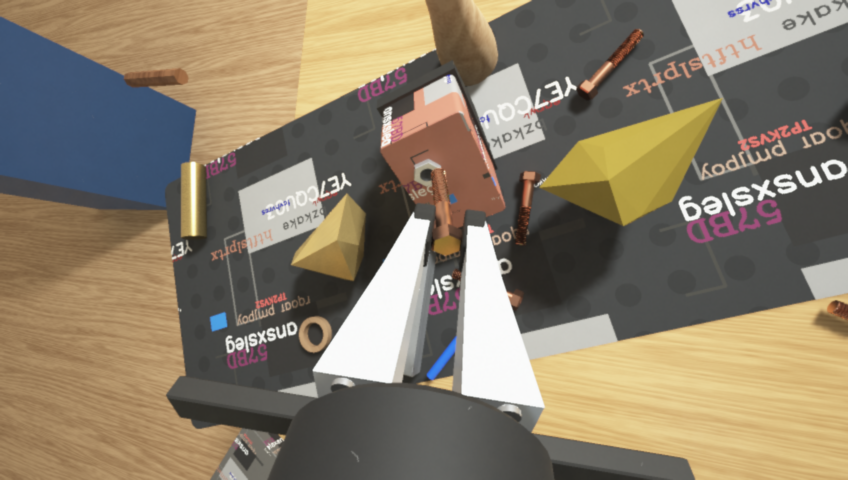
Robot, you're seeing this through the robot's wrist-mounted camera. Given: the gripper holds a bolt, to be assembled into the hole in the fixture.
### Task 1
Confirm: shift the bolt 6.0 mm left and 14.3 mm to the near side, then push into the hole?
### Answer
Not yet. That move goes the wrong way. Move the bolt 6.0 mm left and 14.3 mm to the far side. Then slide it straight in.
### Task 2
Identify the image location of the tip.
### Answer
(438, 173)
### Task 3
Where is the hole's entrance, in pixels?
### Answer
(427, 175)
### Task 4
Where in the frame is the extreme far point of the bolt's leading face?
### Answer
(438, 179)
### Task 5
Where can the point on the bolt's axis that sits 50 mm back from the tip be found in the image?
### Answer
(446, 244)
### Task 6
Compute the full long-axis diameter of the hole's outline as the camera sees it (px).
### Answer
15 px
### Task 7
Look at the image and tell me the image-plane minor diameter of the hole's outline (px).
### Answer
13 px
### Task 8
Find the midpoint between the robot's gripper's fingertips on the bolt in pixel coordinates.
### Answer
(449, 220)
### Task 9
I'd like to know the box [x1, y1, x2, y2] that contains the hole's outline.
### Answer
[419, 168, 435, 181]
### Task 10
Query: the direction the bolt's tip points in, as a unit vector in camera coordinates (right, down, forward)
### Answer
[-0.05, -0.72, 0.70]
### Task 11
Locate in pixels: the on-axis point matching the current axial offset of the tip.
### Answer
(429, 196)
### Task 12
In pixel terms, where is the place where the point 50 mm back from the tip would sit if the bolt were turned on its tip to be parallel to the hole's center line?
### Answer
(446, 244)
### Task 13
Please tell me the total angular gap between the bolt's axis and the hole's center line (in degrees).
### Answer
0.0°
